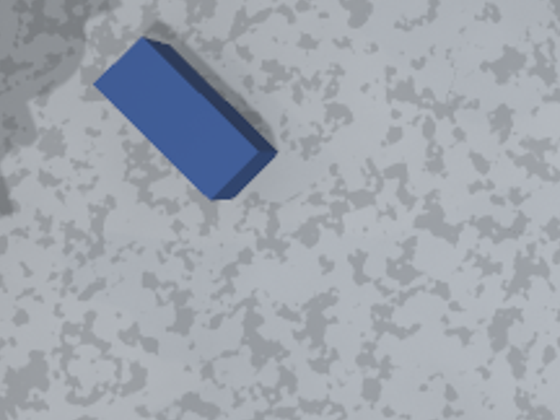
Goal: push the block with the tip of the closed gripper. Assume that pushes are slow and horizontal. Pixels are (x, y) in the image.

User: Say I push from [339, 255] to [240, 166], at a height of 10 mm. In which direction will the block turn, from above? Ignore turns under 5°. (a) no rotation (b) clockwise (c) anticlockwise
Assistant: a
